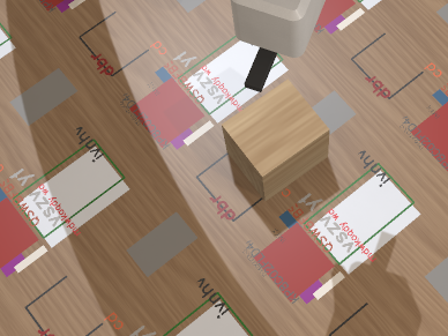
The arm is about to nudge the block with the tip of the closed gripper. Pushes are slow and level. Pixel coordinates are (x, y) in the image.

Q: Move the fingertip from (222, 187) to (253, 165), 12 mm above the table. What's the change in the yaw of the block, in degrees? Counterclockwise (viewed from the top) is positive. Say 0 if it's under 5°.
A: 0
